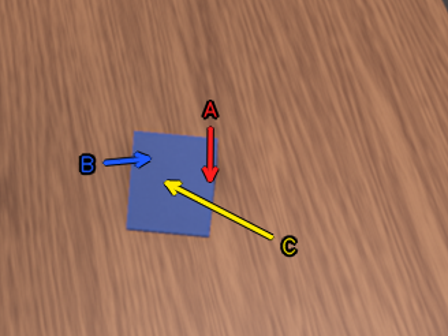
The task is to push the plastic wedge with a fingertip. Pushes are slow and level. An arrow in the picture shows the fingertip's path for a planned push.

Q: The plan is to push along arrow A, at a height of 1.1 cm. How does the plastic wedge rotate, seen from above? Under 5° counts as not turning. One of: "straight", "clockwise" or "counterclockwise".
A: clockwise
